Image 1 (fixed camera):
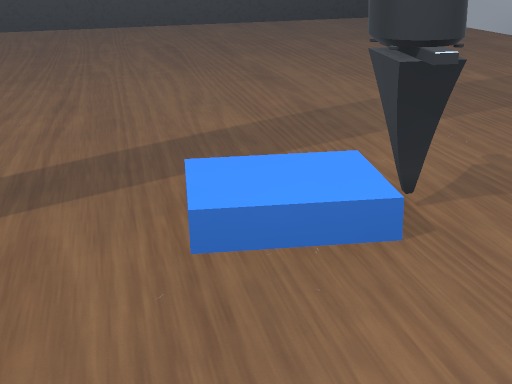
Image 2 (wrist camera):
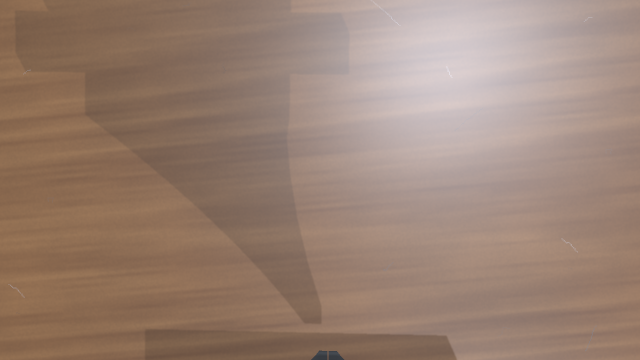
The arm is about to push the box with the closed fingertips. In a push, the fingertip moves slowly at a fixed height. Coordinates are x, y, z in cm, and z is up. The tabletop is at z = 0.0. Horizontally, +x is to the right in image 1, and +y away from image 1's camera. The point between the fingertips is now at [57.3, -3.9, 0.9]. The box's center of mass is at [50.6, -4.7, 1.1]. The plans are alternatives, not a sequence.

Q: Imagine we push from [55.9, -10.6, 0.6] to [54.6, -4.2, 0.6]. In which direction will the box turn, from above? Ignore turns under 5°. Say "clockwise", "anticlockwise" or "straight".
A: anticlockwise

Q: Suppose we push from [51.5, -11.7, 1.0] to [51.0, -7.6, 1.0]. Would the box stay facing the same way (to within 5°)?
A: Yes

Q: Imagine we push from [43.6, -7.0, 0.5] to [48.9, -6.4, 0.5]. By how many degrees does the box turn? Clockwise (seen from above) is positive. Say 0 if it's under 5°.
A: -9

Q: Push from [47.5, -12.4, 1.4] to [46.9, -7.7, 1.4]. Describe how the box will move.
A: It slides, and turns clockwise by about 10° (seen from above).

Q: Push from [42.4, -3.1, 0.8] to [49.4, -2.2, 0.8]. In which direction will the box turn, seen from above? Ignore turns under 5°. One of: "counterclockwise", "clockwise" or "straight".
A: clockwise

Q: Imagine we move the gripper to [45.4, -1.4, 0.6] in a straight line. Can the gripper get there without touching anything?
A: No

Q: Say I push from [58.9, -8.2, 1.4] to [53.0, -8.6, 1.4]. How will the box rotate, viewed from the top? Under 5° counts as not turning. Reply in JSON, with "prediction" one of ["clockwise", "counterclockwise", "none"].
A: {"prediction": "clockwise"}

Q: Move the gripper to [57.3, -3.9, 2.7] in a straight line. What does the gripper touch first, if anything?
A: Nothing
